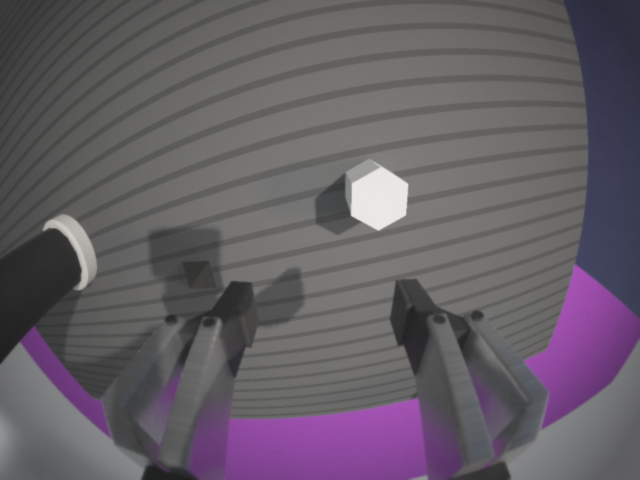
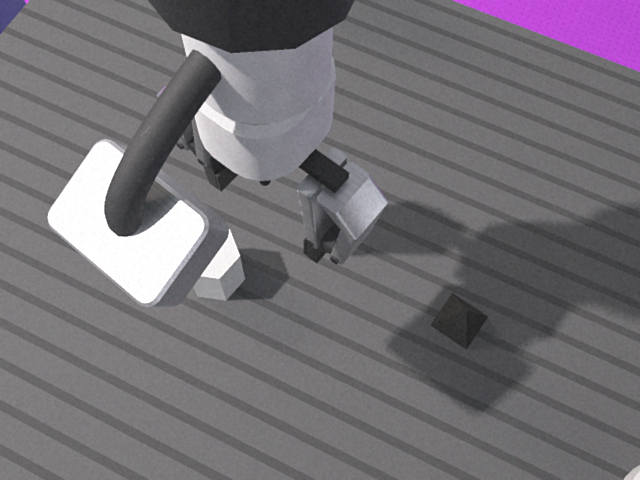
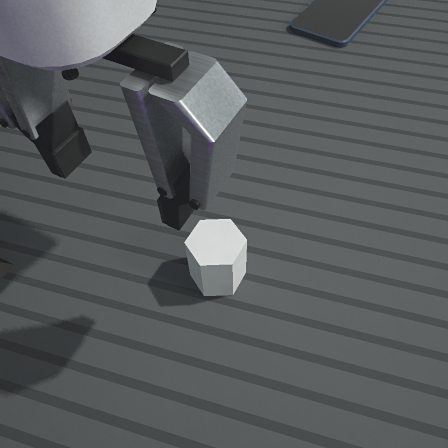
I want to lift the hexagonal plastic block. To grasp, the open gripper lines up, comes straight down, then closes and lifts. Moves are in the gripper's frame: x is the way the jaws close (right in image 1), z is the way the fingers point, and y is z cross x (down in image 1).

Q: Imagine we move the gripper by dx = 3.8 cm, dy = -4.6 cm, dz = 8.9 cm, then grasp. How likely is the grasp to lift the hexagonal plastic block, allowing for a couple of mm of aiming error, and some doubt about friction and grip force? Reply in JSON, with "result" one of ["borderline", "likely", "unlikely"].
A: {"result": "borderline"}

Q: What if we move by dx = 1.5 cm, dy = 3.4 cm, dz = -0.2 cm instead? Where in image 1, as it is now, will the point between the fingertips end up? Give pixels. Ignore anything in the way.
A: (355, 357)

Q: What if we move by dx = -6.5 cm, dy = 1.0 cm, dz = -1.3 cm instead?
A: (179, 333)

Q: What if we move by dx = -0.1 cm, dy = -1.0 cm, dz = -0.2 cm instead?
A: (321, 286)

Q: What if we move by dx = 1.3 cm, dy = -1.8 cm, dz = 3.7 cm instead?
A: (348, 230)

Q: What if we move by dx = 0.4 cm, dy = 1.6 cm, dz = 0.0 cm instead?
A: (332, 329)

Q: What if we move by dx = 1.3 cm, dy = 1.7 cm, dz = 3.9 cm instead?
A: (345, 285)

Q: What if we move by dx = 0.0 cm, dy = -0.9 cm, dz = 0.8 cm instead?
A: (323, 275)

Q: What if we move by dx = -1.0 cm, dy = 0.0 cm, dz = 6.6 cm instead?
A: (307, 239)
